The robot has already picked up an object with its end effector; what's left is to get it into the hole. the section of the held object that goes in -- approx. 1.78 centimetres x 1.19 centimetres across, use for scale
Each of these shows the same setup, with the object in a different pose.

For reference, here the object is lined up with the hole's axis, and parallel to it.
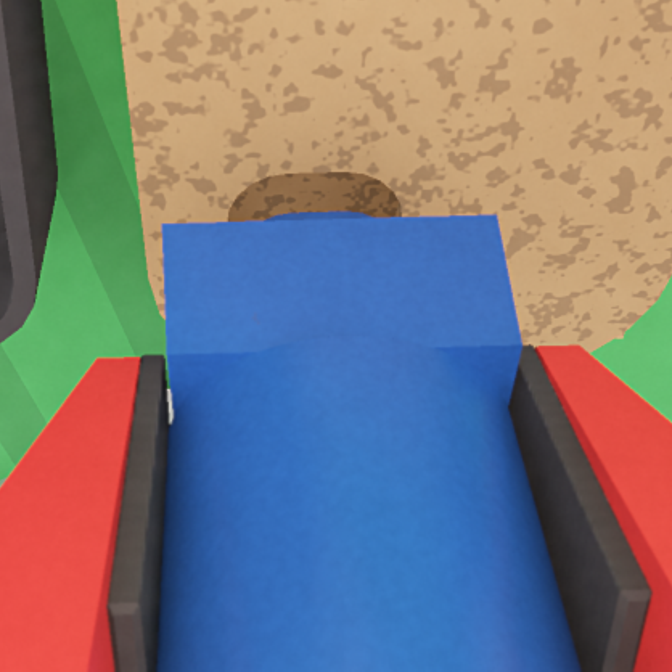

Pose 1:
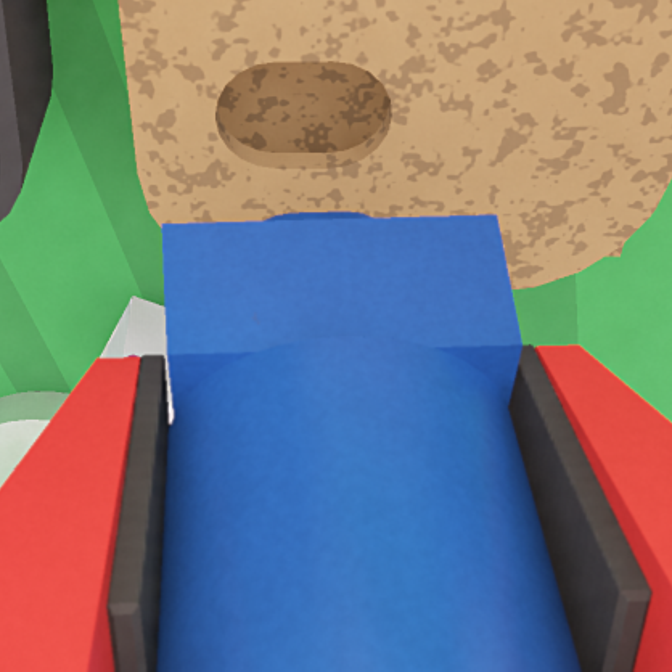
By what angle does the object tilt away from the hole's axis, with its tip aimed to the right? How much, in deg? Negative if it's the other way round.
-2.6

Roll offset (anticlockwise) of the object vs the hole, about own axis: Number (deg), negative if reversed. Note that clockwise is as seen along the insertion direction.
0.0

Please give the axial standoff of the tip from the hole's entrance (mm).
12.7 mm
